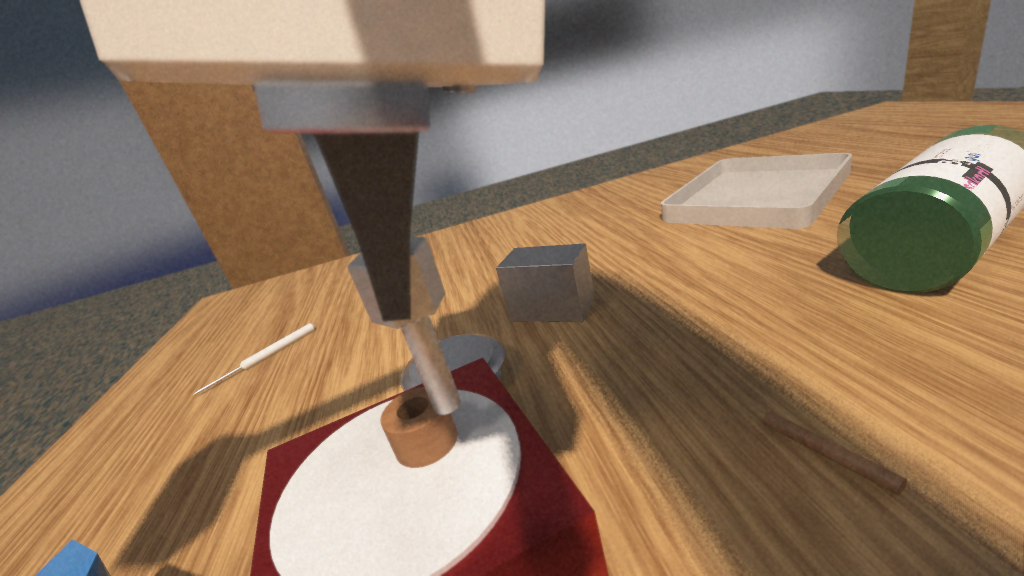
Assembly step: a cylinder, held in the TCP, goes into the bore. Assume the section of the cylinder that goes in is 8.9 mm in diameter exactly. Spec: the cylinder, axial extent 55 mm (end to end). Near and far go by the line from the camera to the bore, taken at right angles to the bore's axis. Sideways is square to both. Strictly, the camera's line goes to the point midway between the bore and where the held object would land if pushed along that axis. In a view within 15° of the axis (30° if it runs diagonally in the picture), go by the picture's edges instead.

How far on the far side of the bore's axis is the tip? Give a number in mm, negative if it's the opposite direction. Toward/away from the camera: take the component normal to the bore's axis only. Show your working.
Tip at [447, 404], bore at [412, 407]
Gap along the axis ≈ 0.2 mm
Pushed straight in, it lands at [447, 405]
Its miss has a component of 11.6 px to the near side
Scale that way ≈ 1.81 px/mm
Offset = 11.6 / 1.81 = 6.4 mm
Answer: -6.4
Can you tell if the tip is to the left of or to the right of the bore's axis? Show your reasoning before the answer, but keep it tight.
Tip at [447, 404], bore at [412, 407]
Gap along the axis ≈ 0.2 mm
Pushed straight in, it lands at [447, 405]
Its miss has a component of 33.6 px right
Scale that way ≈ 3.19 px/mm
Offset = 33.6 / 3.19 = 10.5 mm
Answer: right
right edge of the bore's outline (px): [428, 401]
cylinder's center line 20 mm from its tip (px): [427, 354]
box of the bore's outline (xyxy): [396, 396, 428, 419]
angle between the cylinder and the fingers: 14°
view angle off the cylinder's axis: 53°
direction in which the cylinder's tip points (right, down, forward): [0.24, 0.87, 0.43]
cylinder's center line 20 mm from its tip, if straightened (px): [428, 353]
